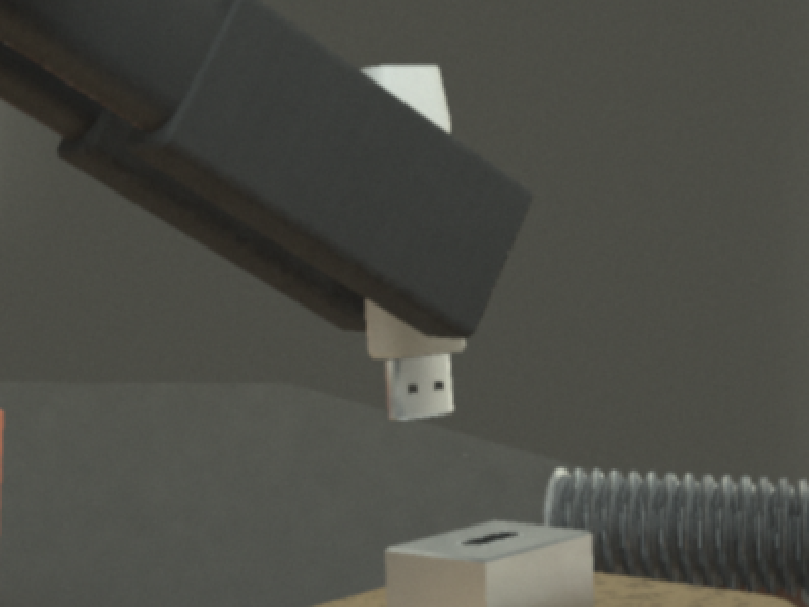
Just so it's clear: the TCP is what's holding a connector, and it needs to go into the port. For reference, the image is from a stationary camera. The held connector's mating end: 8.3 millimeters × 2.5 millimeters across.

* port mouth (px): [490, 538]
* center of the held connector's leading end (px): [421, 416]
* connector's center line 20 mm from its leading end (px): [409, 240]
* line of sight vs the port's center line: 80°
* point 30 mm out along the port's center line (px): [482, 276]
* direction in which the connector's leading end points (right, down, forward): [0.07, 1.00, -0.06]
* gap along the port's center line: 14 mm
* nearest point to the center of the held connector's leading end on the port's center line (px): [486, 412]
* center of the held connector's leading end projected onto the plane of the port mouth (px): [425, 542]
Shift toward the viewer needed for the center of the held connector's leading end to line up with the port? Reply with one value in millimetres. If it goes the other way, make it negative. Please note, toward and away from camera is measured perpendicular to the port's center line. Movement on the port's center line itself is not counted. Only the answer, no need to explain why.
-1
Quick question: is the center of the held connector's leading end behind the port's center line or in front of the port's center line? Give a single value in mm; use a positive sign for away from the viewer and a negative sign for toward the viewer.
-1
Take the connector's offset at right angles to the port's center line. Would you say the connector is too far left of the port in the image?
Yes
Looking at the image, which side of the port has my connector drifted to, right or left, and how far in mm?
Left, 7 mm
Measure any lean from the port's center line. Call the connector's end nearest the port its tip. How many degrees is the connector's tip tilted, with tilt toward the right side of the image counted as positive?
2°
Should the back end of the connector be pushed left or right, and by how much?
Right, 2°
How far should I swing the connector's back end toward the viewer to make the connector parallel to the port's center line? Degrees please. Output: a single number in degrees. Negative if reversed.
1
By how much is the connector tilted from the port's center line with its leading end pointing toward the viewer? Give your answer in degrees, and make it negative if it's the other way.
1
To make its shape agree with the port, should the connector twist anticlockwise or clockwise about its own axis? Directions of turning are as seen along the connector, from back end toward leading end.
anticlockwise
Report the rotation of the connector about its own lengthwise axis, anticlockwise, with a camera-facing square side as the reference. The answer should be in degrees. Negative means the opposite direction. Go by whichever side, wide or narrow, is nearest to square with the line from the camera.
34
